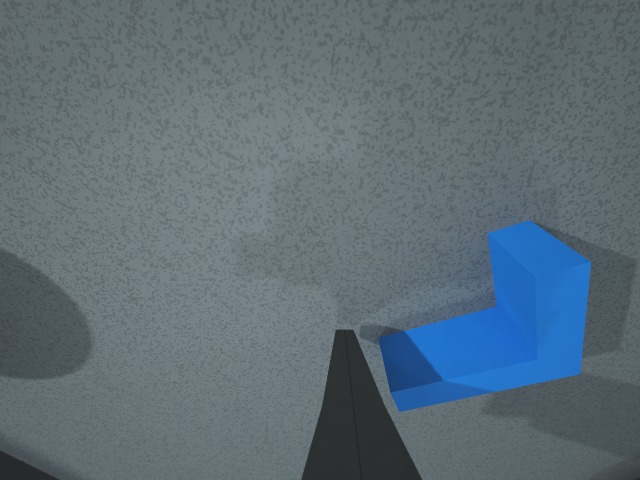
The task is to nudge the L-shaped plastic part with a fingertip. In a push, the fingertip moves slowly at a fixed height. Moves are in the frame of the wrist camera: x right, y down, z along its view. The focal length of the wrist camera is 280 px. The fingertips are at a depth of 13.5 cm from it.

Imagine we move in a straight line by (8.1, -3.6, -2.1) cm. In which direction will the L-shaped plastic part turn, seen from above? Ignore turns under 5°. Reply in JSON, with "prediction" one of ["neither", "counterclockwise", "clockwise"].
{"prediction": "clockwise"}
